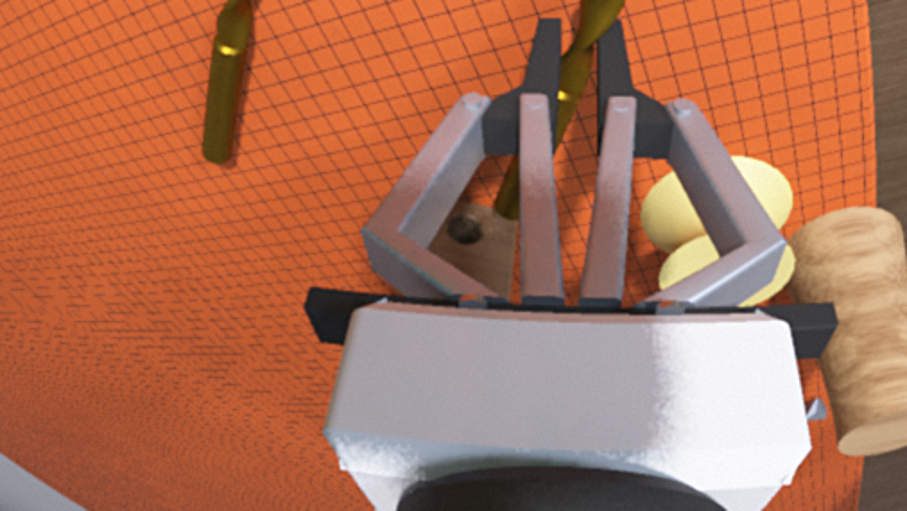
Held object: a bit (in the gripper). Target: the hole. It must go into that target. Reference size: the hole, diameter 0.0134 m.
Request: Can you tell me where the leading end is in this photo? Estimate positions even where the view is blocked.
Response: (510, 209)
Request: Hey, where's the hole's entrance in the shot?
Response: (464, 228)
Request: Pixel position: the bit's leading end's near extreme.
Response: (506, 218)
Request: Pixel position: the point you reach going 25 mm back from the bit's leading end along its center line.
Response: (530, 161)
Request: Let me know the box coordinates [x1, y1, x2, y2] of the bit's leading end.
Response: [496, 198, 523, 220]
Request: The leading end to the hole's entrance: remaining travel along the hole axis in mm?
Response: 17.5 mm
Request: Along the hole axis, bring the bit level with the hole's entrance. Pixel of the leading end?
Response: (497, 238)
